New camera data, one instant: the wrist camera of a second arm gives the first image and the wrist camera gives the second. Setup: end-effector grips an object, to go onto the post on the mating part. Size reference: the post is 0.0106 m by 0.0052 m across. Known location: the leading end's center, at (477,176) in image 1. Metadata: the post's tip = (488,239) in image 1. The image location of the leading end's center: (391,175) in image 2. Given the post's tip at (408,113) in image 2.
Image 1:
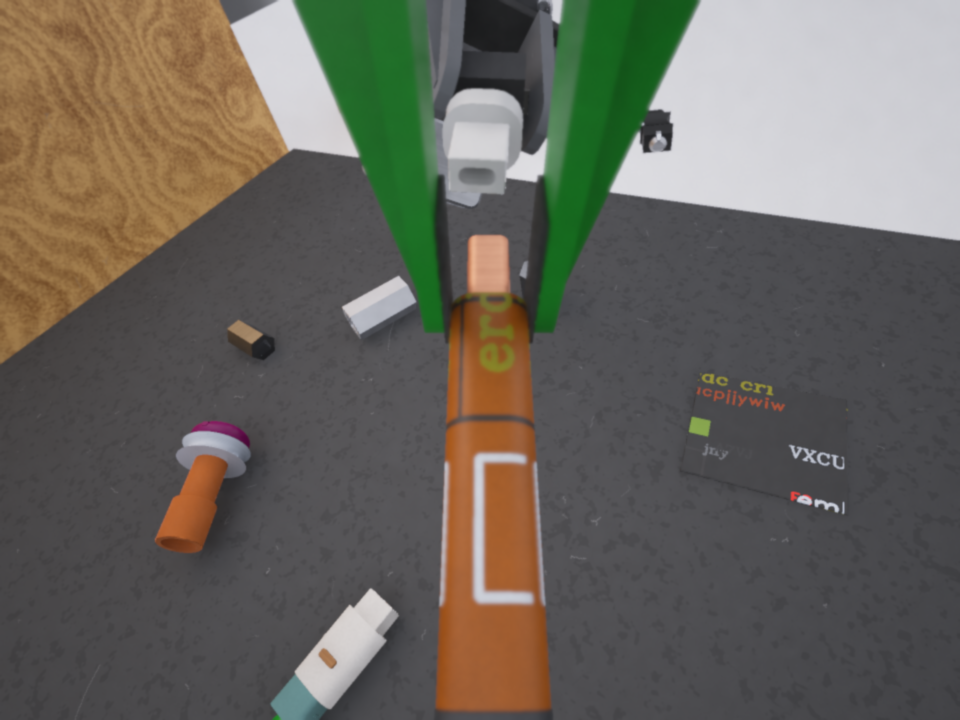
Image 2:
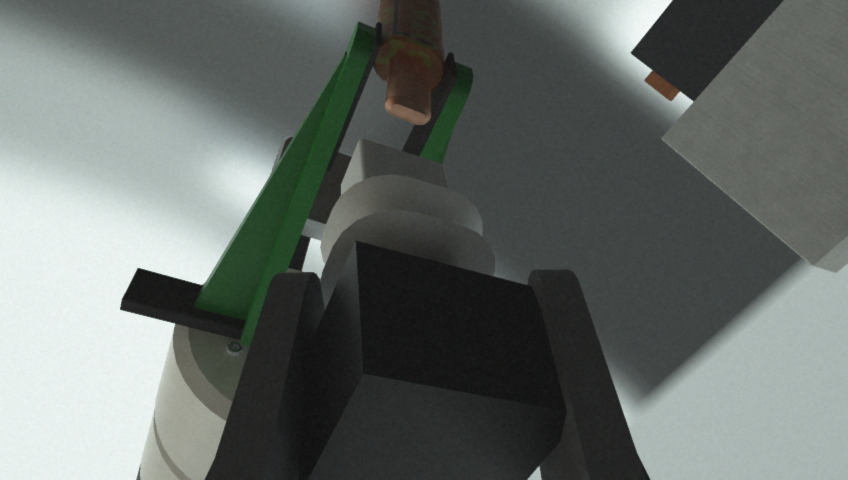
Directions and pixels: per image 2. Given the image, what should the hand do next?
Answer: Tilt the object's back end 6° to the left and 5° further from the camera, pivoting on its leading end. Move the object 2.8 mm to the right and 1.1 mm further from the camera. Then slide it straight on.

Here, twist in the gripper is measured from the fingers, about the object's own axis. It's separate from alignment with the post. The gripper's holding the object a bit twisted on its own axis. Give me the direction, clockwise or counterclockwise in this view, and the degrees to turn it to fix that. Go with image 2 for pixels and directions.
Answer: Counterclockwise, 24°

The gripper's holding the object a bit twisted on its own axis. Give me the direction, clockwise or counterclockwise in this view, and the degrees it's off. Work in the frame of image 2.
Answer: Clockwise, 24°
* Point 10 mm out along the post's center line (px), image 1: (487,212)
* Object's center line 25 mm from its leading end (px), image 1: (483,133)
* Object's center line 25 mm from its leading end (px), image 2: (405,258)
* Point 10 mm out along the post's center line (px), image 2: (407,138)
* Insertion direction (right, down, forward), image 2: [-0.01, -0.67, 0.75]
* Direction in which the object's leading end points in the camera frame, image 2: [-0.12, -0.60, 0.79]
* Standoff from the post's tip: 25.0 mm
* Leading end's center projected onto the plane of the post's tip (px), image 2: (395,108)
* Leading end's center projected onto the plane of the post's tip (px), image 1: (476,239)

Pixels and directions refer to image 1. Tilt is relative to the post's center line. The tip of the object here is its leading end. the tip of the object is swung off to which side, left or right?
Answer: left
